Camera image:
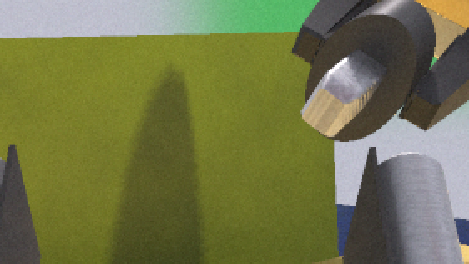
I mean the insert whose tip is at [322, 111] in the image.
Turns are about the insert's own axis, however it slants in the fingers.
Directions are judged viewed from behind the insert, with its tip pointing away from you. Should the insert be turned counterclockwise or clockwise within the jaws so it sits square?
clockwise
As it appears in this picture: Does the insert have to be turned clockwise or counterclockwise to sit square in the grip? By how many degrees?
counterclockwise, 6 degrees
